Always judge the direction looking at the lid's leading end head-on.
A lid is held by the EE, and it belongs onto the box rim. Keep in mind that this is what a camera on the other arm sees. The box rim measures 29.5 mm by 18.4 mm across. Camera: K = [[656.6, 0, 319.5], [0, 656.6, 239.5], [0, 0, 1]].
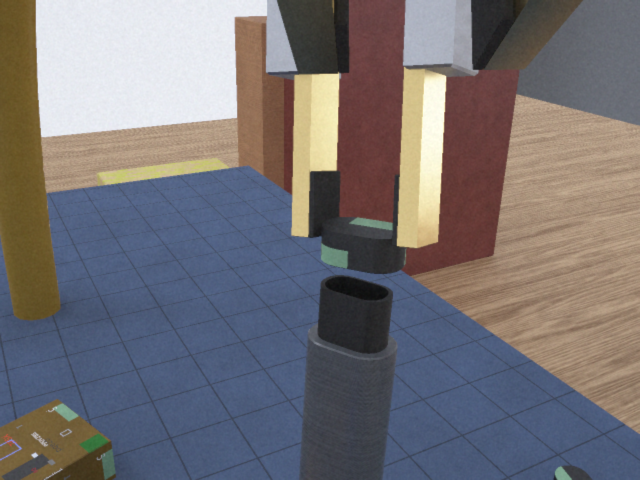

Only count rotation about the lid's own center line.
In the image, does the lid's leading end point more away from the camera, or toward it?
away
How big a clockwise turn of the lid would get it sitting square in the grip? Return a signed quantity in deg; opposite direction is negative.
-5
